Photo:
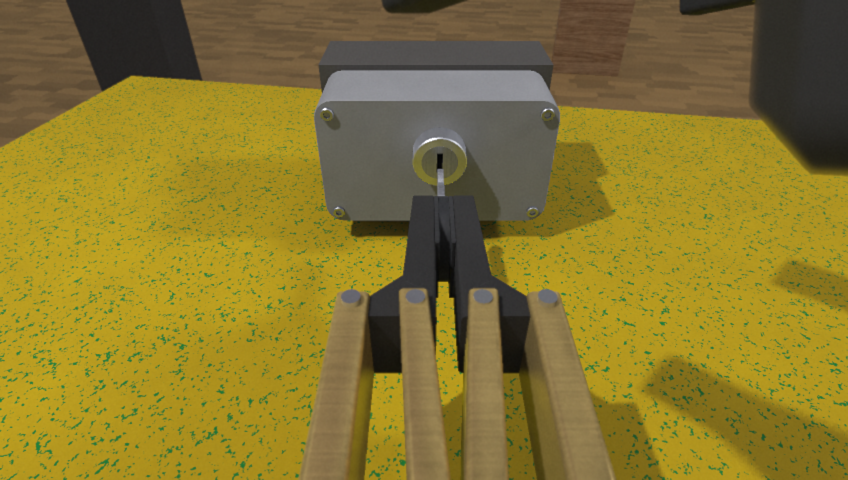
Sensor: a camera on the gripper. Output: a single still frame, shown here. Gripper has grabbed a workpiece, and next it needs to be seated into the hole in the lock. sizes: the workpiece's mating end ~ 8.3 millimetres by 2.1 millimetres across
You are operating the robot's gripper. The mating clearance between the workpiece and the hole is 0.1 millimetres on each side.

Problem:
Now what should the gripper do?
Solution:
It's lined up and straight, so slide it straight in.
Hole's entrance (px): (439, 163)
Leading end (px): (440, 173)
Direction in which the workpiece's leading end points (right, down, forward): [0.00, -0.61, 0.79]
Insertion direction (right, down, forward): [0.00, -0.61, 0.79]
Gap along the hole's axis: 8 mm
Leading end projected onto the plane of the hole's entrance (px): (439, 162)
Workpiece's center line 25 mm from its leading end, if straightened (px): (442, 210)
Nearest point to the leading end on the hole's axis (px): (440, 173)
